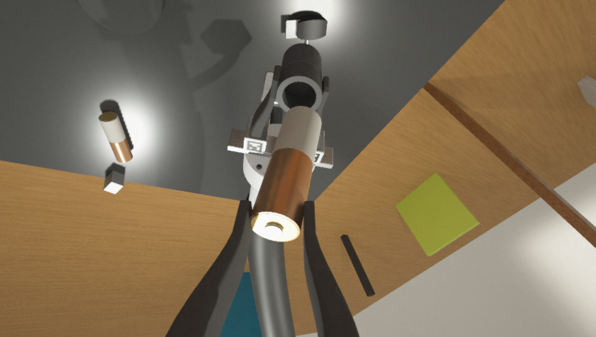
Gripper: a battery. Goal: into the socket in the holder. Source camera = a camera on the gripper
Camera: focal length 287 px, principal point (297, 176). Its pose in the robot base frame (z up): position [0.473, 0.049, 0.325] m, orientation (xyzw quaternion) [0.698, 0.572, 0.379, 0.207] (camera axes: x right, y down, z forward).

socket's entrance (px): (299, 97)
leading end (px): (302, 121)
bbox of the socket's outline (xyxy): [282, 81, 316, 111]
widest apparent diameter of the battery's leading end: 38 px
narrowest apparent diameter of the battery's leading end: 30 px
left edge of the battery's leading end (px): (284, 119)
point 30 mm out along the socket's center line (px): (296, 127)
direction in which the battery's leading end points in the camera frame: [0.18, -0.73, 0.66]
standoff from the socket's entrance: 28.5 mm
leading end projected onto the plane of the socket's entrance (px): (304, 93)
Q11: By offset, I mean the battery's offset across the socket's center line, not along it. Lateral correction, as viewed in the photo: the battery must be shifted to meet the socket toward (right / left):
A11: Left
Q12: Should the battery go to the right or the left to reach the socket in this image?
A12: The left
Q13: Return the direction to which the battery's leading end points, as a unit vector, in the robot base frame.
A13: [0.05, 0.45, -0.89]
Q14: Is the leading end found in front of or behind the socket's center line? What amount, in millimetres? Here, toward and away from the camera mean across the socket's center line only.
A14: in front, 2.8 mm
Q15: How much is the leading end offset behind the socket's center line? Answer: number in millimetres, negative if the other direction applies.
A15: -2.8
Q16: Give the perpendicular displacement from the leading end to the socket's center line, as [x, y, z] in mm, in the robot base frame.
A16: [2.5, -3.2, -1.1]
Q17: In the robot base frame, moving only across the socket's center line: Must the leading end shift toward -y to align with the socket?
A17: yes
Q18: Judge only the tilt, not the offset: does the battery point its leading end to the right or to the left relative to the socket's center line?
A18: right
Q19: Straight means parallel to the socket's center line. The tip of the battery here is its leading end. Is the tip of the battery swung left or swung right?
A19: It's swung right.
